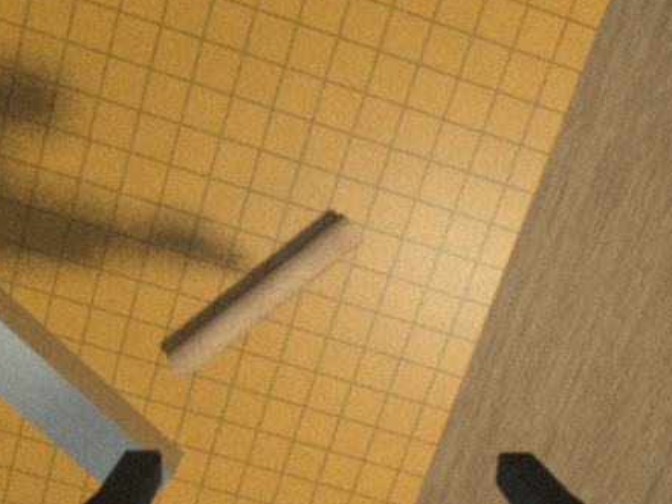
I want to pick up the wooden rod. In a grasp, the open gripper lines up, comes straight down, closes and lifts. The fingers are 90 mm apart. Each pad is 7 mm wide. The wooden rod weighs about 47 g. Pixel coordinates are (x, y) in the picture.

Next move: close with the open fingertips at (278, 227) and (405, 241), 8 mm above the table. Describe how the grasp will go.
It slips out as the fingers close.
